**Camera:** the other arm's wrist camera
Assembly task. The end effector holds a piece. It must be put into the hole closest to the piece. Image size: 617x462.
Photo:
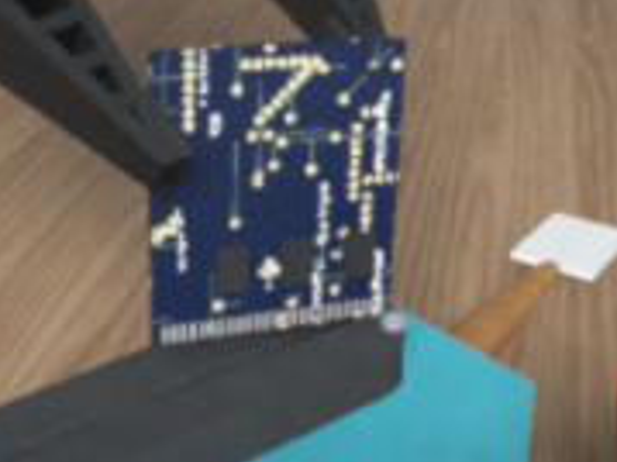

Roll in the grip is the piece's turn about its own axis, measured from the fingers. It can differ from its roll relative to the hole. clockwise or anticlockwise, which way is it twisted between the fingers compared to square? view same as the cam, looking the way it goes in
clockwise
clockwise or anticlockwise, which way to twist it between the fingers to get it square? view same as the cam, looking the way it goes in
anticlockwise
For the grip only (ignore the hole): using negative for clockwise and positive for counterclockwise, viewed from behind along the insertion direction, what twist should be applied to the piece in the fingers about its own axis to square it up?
16°
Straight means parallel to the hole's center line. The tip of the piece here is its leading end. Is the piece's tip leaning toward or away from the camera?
It's leaning toward the camera.
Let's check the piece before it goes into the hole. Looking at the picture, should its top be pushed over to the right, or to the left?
Left
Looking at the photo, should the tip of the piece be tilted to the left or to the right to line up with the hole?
To the right.
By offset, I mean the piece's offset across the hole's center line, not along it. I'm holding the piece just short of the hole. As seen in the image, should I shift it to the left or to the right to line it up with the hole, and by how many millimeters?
To the left, 1.6 mm
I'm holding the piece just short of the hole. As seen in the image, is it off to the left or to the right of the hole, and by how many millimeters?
To the right, 1.6 mm
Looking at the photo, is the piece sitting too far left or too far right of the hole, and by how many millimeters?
Too far right, 1.6 mm
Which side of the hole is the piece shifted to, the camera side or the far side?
The camera side, 2.8 mm.
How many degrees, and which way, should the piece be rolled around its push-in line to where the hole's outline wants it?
17° counterclockwise.
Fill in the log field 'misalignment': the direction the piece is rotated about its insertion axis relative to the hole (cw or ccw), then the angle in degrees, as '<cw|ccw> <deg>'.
cw 17
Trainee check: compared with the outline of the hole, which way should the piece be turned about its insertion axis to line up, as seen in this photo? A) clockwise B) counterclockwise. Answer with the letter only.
B
